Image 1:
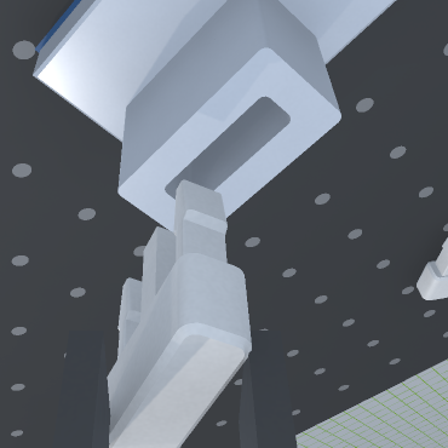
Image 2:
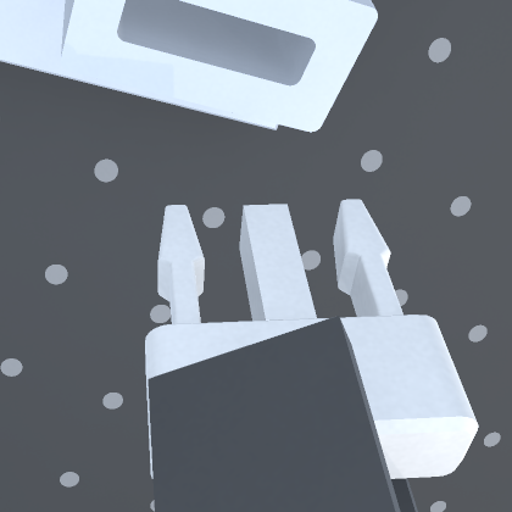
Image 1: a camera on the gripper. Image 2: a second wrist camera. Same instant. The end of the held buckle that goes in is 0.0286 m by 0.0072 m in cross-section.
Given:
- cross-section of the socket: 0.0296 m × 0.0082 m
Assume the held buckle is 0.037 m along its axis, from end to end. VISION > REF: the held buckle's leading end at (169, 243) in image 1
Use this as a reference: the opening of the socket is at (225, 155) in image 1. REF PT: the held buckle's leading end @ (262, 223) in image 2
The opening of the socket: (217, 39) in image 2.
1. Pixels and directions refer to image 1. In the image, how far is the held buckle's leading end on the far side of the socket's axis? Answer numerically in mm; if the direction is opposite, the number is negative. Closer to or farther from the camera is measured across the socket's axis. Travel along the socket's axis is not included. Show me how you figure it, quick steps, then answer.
Image 1: leading end at (169, 243), socket at (225, 155)
Image 2: leading end at (262, 223), socket at (217, 39)
Let g be the gap along the axis, d the offset away from image 1's camera, and s the offset to the right in image 1
s ≈ -10.9 mm
In image 1 it looks 13.8 mm out along the axis: 0.54 g + 0.84 d + 0.05 s = 13.8
In image 2 it looks 0.7 mm across the axis (right is positive): 0.97 d - 0.24 s = 0.7
Solving: g = 29.6 mm, d = -2.0 mm
Answer: -2.0
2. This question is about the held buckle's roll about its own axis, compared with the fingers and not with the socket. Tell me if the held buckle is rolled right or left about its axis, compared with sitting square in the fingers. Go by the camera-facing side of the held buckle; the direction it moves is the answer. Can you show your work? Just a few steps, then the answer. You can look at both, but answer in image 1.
Across its leading end, its midline runs from (150, 236) to (189, 250)
Square in the fingers, that would run from (148, 243) to (191, 243)
So it's rolled about 25° right
Answer: right
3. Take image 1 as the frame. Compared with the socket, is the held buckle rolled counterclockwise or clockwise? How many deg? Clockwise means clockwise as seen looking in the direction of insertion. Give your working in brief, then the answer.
Across its leading end, its midline runs from (150, 236) to (189, 250)
Matched to the socket, that would run from (153, 232) to (185, 254)
So it's rolled about 17° counterclockwise
Answer: counterclockwise, 17°
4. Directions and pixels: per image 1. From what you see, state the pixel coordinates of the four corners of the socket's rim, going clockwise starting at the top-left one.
(161, 189), (264, 93), (294, 119), (190, 211)
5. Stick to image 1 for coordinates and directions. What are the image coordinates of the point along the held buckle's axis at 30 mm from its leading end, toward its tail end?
(168, 375)
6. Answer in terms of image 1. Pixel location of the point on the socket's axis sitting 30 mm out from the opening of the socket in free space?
(234, 249)
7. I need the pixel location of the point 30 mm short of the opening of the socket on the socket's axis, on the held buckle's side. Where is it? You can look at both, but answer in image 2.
(242, 158)
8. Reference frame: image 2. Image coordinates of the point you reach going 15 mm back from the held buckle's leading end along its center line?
(279, 305)
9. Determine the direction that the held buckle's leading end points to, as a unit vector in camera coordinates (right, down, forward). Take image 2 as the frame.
[-0.06, -0.72, 0.69]
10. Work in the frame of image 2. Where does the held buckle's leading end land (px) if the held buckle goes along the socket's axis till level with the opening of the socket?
(235, 102)
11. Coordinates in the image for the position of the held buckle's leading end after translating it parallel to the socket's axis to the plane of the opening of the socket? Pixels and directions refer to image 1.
(170, 149)
